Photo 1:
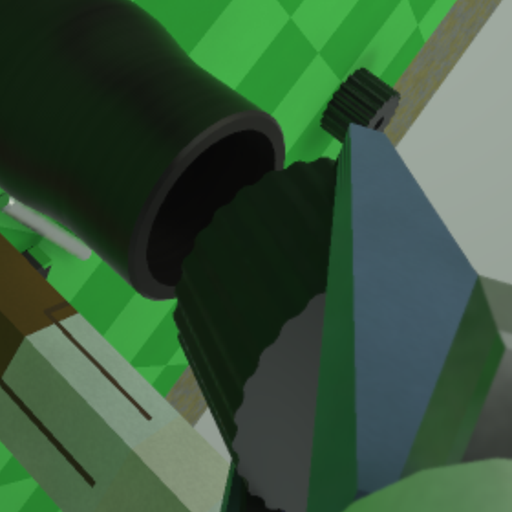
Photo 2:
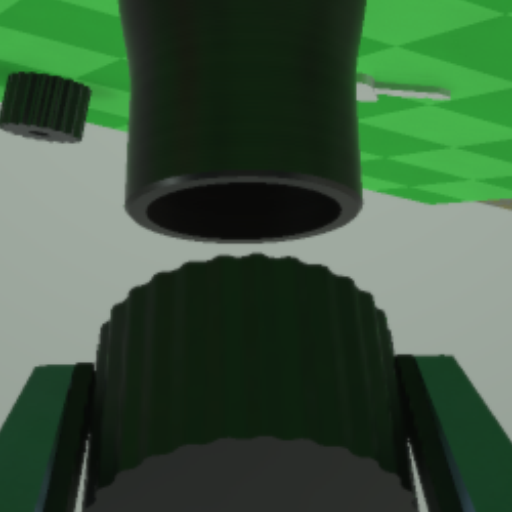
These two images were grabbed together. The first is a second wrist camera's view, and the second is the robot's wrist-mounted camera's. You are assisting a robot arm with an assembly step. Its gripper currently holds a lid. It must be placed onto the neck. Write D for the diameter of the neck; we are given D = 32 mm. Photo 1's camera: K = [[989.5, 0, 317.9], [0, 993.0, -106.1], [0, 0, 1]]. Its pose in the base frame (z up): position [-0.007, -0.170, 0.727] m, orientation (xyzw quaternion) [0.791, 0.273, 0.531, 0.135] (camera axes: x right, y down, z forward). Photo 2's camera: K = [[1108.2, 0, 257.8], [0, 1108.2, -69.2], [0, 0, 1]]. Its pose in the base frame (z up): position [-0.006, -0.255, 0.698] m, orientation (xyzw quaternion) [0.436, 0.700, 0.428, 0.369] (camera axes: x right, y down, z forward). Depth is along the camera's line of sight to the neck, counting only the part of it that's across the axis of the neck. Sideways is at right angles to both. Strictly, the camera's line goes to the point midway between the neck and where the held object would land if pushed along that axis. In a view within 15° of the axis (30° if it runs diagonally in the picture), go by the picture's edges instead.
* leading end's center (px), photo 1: (299, 274)
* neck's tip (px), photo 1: (214, 207)
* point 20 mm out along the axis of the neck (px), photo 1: (311, 285)
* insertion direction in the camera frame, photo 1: [-0.74, -0.36, 0.57]
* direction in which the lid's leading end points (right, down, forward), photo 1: [-0.42, -0.28, 0.86]
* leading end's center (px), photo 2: (245, 350)
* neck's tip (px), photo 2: (244, 213)
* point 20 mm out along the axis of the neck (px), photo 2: (245, 371)
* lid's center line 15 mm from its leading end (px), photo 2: (248, 464)
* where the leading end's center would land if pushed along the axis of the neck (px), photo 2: (244, 213)
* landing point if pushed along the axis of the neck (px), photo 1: (215, 207)
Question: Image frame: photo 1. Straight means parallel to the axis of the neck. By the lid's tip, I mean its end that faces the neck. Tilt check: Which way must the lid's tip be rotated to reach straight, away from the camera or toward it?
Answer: The tip must be rotated 22° toward the camera.
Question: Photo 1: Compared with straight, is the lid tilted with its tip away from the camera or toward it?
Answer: It's tilted with its tip away from the camera.
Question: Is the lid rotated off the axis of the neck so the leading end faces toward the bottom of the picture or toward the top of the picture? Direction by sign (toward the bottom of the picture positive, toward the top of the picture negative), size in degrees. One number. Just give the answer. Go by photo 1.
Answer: -12
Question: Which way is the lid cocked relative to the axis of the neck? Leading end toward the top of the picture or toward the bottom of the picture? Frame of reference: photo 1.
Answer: up
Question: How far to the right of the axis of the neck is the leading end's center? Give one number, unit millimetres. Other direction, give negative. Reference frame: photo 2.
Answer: 0.0
